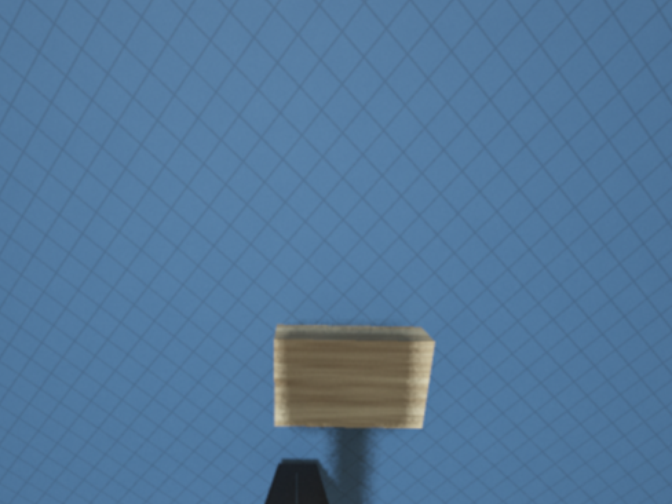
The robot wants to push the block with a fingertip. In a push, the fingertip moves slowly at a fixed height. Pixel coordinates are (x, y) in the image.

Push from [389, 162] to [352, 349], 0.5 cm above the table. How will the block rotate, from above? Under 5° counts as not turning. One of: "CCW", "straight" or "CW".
straight
